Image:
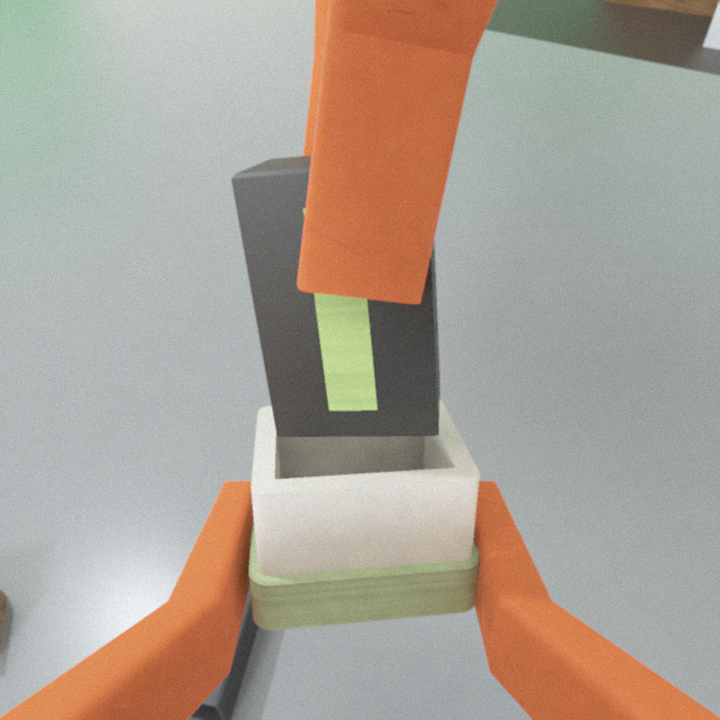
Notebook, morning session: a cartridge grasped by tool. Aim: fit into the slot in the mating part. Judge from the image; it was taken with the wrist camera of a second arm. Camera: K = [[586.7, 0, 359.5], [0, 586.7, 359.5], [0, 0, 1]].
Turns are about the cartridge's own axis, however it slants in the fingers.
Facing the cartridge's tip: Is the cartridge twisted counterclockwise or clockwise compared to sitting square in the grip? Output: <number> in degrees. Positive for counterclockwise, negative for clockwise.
14
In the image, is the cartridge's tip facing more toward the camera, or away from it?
away
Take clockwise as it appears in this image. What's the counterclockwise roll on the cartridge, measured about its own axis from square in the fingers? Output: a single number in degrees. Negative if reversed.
-14
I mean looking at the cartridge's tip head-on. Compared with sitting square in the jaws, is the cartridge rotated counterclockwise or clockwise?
counterclockwise
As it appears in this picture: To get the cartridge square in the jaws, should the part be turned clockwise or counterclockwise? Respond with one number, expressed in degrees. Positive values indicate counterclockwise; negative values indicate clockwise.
14
